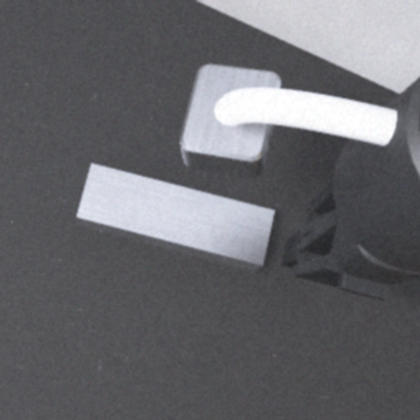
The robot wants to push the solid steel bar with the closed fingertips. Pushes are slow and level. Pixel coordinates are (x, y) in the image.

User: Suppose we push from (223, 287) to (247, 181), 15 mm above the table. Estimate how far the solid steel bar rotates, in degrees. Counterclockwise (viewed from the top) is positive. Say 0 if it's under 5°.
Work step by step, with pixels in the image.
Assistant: In the image, it goes mostly up.
The center of mass is at (172, 217).
The push's line passes right of the center of mass.
Pushing up, right of the center of mass, turns it counterclockwise.
Answer: 47
